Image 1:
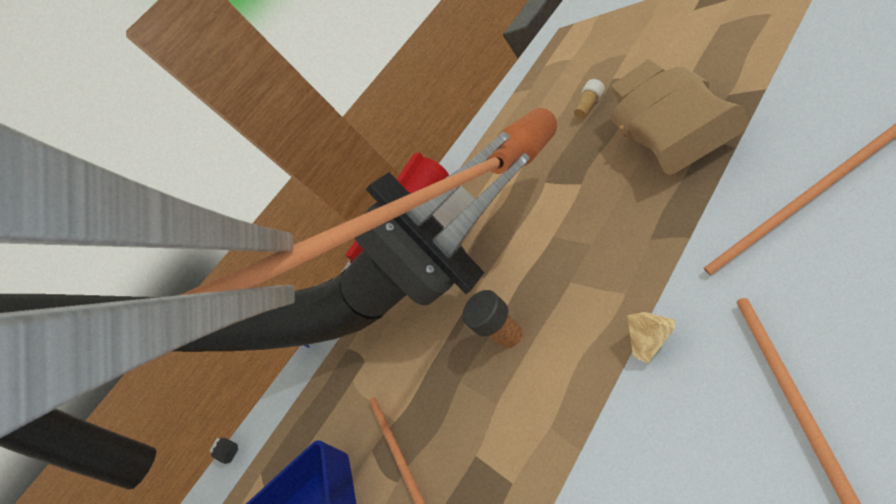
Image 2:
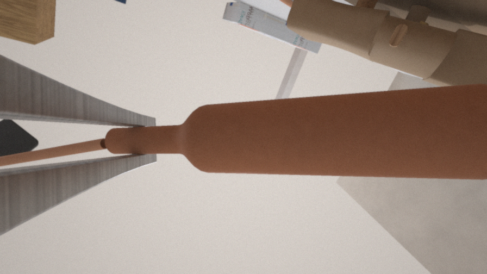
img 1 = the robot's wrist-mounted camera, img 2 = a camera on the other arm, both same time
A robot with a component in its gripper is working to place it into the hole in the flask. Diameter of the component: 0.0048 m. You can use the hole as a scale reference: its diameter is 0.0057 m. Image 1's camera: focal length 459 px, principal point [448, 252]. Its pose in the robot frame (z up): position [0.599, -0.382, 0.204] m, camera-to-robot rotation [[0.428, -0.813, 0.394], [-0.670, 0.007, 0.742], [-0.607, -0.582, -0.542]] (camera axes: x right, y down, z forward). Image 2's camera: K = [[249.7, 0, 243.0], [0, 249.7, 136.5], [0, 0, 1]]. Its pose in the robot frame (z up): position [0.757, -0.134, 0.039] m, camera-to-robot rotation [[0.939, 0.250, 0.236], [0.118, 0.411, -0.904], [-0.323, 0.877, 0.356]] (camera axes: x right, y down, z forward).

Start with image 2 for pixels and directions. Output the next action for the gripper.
Swing the component's rear end 7 degrees toward the top of the picture and 4 degrees further from the camera, pivoting on its tip. Shift the component 1.0 mm toward the top of the picture and 2.0 mm nearer to the camera. Then guide it straight in.
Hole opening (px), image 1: [498, 163]
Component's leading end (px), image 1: [494, 162]
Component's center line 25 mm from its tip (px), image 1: [472, 173]
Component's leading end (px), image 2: [104, 143]
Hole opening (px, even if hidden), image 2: [115, 141]
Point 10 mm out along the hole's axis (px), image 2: [97, 141]
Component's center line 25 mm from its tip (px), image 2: [60, 151]
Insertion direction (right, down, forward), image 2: [0.94, -0.03, -0.33]
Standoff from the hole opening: 8.7 mm
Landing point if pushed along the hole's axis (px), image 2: [119, 143]
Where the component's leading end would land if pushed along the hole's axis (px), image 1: [499, 158]
